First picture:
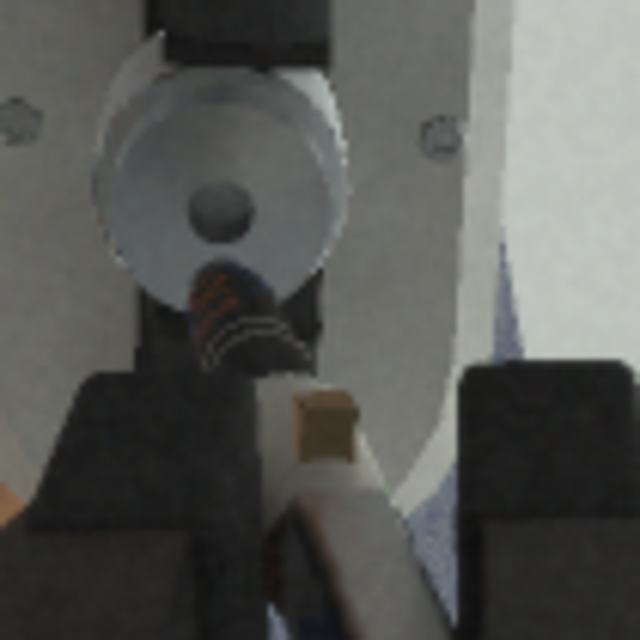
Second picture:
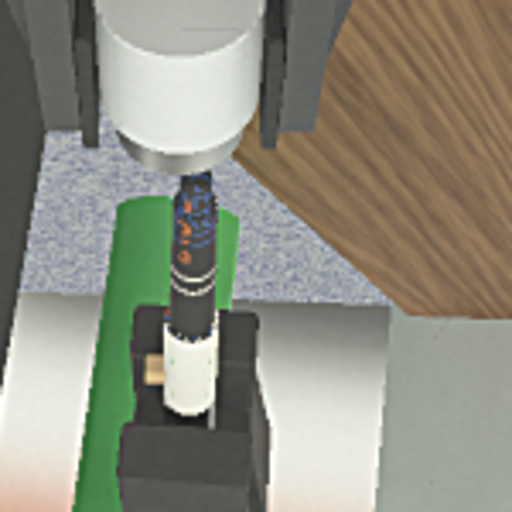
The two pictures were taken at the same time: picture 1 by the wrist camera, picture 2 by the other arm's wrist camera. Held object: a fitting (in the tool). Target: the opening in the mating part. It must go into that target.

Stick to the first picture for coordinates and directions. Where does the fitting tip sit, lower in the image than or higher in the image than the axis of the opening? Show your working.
Tip at (222, 288), opening at (220, 212)
Gap along the axis ≈ 11.9 mm
Pushed straight in, it lands at (222, 241)
Its miss has a component of 29.1 px down in the image
Scale that way ≈ 13.98 px/mm
Offset = 29.1 / 13.98 = 2.1 mm
Answer: lower
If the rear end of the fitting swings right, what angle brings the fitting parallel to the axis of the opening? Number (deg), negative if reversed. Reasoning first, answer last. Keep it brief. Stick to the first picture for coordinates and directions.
Tip at (222, 288)
50 mm back along its center line: (333, 552)
If it were straight, that would be at (222, 563)
The difference has a component of 111.3 px right
At about 20.23 px/mm, that's 111.3 / 20.23 = 5.5 mm
Its rear end leans asin(5.5 / 50) = 6° that way, so its tip points left
Answer: -6
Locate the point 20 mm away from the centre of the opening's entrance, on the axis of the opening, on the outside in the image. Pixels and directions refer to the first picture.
(220, 291)
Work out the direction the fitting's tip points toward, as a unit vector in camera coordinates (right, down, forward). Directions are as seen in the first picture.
[-0.20, -0.30, 0.93]
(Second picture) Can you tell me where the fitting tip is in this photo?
(196, 175)
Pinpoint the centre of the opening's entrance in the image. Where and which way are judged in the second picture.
(179, 120)
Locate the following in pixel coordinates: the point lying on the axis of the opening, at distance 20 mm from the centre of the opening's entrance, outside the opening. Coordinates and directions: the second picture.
(179, 208)
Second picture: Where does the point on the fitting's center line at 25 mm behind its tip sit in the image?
(192, 290)
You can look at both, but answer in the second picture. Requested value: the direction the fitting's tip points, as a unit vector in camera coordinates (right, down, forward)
[0.01, -0.68, -0.74]
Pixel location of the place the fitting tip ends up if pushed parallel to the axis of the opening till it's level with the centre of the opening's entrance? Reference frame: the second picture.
(197, 121)
